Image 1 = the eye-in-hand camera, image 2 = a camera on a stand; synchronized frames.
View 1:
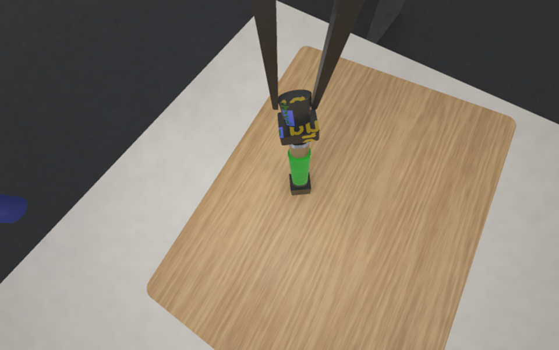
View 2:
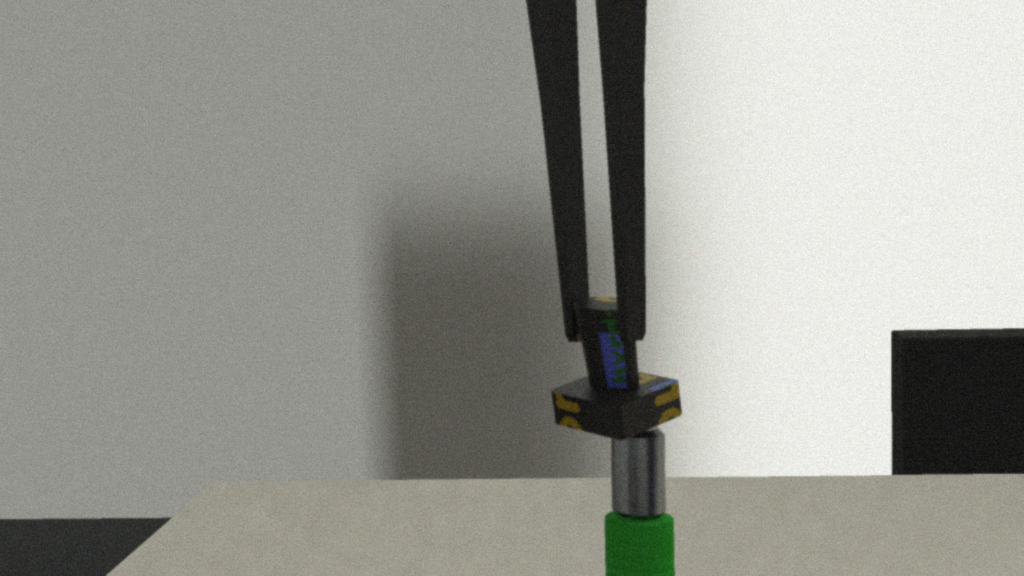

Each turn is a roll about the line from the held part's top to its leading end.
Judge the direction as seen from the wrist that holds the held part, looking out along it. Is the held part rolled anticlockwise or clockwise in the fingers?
anticlockwise
